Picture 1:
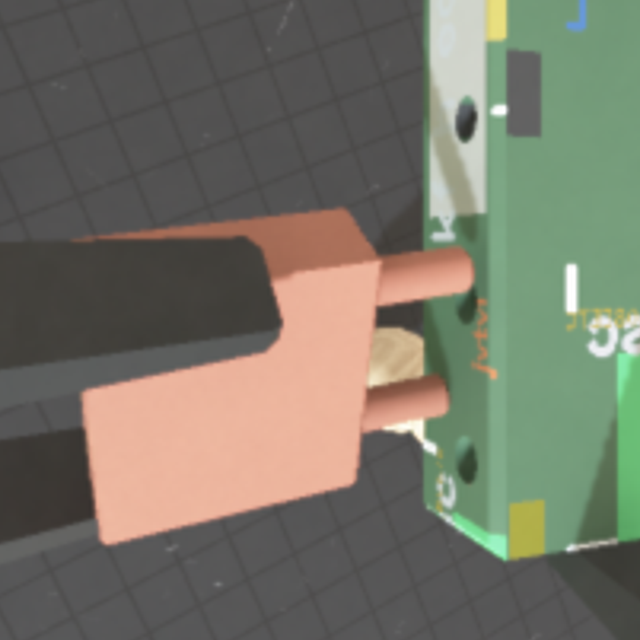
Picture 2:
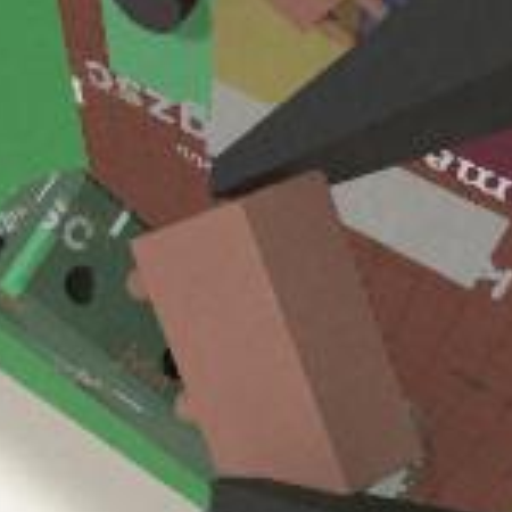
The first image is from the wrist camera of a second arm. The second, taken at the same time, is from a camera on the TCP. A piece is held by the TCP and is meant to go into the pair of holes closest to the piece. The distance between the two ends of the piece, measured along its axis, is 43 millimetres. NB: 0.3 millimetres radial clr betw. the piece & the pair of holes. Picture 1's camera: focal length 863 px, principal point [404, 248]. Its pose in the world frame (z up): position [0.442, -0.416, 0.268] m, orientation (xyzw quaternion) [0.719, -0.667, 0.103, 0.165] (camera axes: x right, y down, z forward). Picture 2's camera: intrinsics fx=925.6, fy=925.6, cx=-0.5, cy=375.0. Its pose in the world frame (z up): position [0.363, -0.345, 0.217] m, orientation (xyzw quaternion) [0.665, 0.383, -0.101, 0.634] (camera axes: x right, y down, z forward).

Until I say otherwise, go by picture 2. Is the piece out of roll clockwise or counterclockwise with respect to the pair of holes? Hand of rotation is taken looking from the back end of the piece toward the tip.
Clockwise

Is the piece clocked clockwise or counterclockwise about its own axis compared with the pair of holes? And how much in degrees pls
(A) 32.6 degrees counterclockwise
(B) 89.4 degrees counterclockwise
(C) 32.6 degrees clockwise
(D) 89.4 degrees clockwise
C

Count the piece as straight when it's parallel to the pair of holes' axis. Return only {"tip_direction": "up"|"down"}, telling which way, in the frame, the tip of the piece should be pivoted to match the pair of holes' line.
{"tip_direction": "up"}

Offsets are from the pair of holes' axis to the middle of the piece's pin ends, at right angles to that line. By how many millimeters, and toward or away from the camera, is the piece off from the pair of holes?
5 mm away from the camera.

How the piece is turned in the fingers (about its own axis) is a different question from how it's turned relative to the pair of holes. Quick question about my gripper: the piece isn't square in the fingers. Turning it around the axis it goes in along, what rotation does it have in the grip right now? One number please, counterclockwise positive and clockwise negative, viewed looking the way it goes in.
22.6°

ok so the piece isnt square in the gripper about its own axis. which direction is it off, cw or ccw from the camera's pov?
ccw

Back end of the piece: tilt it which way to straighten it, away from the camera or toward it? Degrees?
Away from the camera, 6.0°
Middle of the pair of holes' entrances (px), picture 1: [466, 380]
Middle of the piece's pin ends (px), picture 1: [453, 333]
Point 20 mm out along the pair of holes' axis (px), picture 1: [307, 391]
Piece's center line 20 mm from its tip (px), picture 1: [295, 362]
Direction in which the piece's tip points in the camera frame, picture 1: [0.91, -0.13, 0.38]
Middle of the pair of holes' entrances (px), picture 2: [131, 324]
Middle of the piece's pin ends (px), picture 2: [166, 345]
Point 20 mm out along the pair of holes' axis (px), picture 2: [205, 328]
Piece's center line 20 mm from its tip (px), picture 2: [230, 340]
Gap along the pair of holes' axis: 1 mm
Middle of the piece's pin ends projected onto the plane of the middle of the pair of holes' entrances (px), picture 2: [161, 344]
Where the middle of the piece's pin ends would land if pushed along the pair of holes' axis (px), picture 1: [464, 333]
